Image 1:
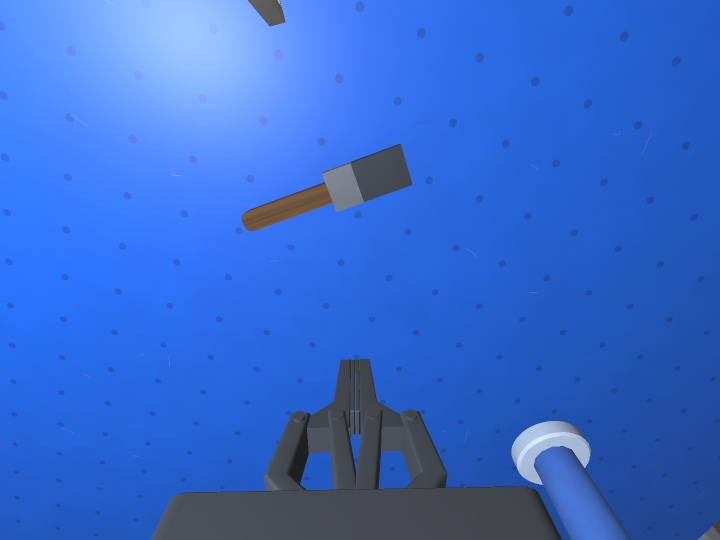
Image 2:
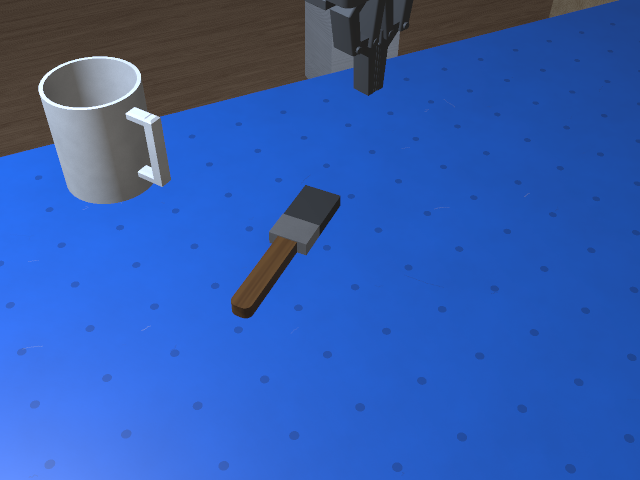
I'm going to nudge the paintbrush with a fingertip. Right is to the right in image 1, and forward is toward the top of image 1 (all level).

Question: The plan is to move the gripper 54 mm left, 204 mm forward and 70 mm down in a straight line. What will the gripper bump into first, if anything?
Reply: Nothing
